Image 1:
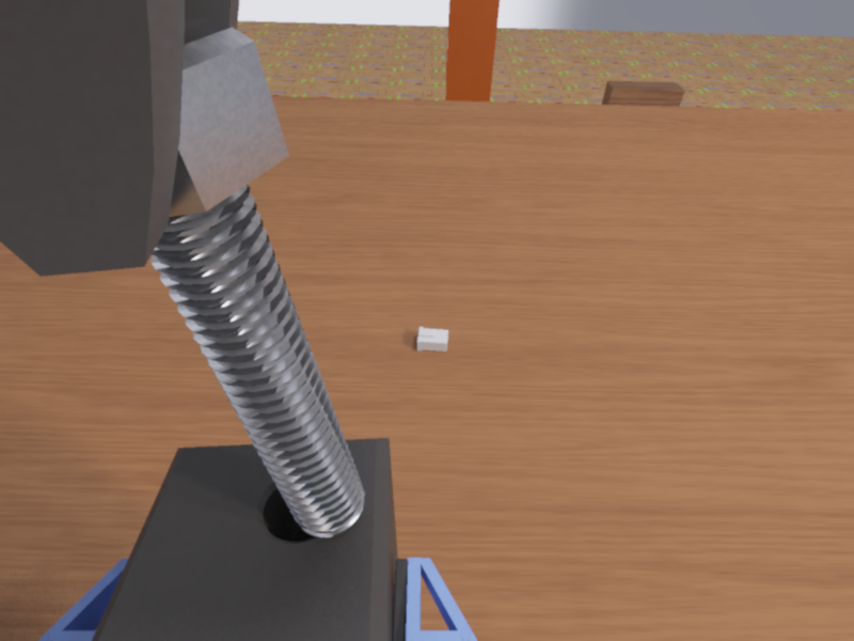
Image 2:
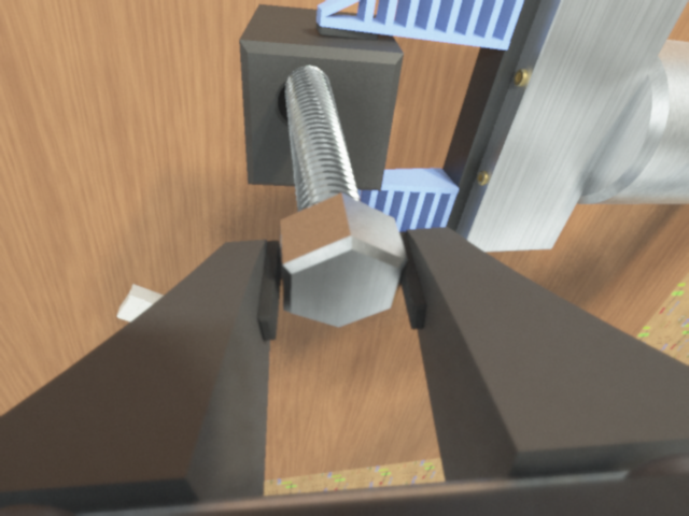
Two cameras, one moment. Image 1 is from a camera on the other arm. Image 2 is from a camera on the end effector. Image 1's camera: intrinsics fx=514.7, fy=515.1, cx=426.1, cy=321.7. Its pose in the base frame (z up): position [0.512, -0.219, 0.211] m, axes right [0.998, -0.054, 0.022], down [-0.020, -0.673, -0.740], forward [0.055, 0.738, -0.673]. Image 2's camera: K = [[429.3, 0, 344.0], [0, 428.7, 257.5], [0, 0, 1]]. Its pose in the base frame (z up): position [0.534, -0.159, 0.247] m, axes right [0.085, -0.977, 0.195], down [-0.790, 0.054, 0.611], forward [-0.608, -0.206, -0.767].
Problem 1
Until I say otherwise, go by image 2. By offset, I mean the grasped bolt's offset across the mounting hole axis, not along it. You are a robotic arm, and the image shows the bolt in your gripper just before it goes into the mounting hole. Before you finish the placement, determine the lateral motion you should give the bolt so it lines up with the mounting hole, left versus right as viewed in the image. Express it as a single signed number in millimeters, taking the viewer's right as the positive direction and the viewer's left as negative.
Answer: -1.4 mm
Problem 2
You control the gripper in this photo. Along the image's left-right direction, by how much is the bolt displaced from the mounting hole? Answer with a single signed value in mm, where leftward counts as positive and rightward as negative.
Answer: -1.4 mm
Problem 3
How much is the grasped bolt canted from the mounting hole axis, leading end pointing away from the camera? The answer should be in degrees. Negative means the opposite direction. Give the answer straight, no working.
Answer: -7
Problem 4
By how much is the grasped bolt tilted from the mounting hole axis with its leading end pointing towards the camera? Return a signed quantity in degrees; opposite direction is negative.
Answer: 7
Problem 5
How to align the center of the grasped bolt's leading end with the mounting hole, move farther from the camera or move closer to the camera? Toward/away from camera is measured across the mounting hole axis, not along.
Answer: Farther
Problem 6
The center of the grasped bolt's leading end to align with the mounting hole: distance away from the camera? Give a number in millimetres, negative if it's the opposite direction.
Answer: 5.3
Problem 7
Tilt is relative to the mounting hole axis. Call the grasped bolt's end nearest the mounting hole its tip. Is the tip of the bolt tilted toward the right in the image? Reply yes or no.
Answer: no
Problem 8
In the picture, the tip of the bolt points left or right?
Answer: left
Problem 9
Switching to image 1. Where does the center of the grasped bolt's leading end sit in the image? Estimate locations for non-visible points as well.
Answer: [331, 505]
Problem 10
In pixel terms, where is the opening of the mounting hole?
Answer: [301, 503]
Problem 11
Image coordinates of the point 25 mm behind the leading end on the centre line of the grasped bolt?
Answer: [286, 409]
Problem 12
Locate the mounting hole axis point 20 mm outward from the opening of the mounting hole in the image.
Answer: [281, 419]
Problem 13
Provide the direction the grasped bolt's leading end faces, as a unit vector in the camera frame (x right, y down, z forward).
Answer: [0.13, 0.76, 0.64]
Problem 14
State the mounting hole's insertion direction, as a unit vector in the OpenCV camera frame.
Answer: [0.01, 0.83, 0.56]
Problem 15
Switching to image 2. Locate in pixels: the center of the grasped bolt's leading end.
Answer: [307, 87]
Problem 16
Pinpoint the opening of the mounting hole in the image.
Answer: [301, 105]
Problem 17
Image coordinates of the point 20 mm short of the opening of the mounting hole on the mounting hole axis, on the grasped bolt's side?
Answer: [299, 135]
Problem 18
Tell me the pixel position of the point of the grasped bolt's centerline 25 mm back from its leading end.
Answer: [316, 136]
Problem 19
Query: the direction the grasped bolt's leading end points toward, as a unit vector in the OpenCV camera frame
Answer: [-0.14, -0.72, 0.68]
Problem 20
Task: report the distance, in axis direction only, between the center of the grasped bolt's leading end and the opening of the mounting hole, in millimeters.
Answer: 1.0
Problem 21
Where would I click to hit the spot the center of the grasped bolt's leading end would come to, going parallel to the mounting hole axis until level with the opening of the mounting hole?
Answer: [307, 85]
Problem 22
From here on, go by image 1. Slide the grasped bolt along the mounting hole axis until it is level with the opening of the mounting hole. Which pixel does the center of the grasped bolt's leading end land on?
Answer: [331, 509]
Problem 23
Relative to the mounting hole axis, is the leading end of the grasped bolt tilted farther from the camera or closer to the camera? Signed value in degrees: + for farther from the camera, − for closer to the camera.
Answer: 3
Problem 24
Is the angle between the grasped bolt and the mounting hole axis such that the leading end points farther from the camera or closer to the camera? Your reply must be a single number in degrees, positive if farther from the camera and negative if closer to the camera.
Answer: 3
